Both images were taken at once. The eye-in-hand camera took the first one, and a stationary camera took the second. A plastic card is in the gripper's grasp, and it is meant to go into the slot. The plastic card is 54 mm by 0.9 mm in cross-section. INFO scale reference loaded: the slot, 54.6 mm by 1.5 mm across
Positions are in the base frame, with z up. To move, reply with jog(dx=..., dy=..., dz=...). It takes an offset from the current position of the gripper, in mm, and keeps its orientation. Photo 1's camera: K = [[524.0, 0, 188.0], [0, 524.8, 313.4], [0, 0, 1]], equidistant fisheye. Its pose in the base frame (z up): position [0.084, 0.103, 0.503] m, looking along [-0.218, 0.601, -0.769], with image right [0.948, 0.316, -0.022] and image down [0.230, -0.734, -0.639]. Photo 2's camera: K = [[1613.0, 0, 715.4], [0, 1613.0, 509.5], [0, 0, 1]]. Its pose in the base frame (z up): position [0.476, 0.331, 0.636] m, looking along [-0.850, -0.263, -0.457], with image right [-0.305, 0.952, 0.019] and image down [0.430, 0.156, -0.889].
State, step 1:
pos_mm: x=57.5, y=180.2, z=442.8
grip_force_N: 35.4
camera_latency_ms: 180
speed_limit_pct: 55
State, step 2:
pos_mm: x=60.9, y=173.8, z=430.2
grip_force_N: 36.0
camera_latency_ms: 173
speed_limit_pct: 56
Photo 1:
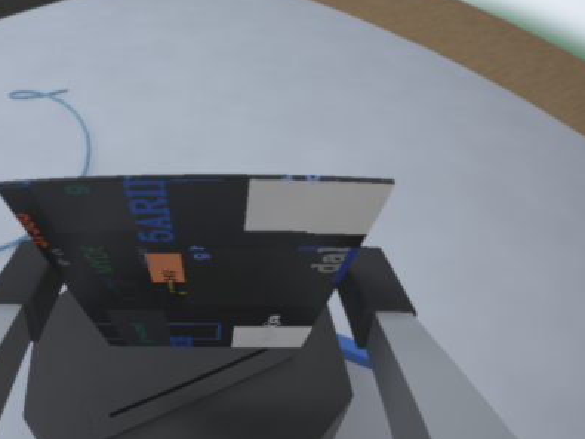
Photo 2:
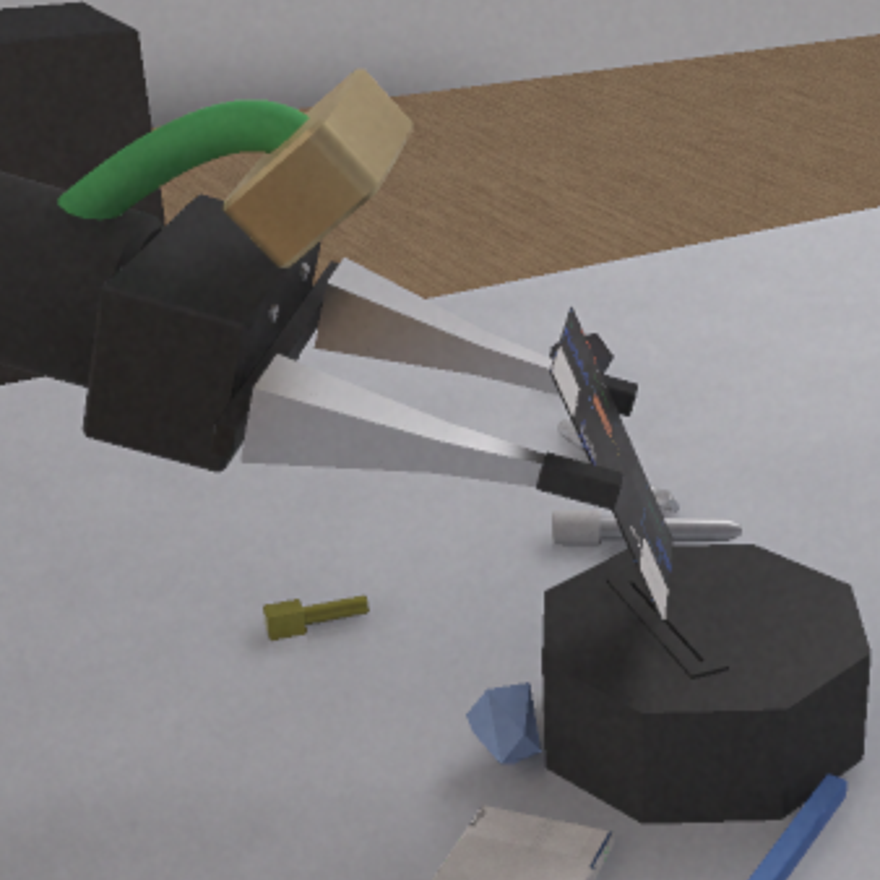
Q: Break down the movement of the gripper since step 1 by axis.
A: x=3.4, y=-6.4, z=-12.6
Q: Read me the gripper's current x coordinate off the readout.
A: 60.9 mm
